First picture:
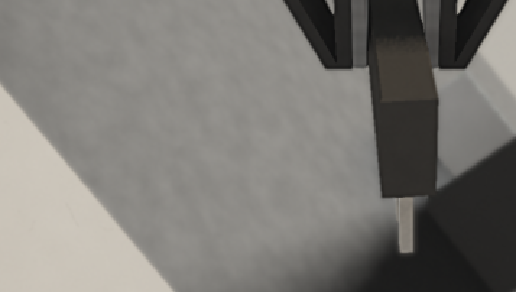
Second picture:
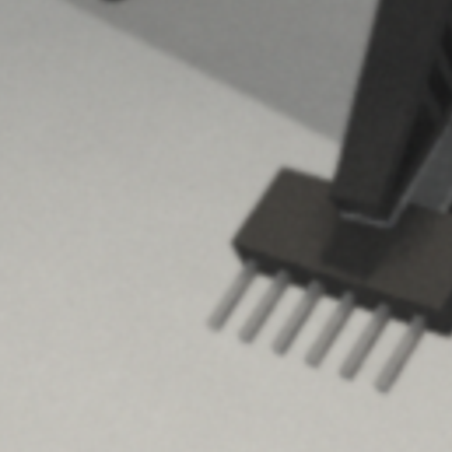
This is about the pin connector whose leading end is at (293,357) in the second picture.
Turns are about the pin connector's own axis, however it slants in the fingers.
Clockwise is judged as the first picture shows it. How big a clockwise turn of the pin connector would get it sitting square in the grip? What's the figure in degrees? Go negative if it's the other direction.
5
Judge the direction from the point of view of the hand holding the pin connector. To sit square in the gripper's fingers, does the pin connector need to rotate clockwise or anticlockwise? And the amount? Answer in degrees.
Clockwise, 5°
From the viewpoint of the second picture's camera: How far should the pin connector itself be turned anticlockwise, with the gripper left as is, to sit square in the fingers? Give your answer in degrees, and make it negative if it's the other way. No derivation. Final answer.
5
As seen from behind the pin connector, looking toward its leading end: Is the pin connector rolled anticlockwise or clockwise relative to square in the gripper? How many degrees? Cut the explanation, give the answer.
Anticlockwise, 5°
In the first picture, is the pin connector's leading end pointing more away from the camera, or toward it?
Away
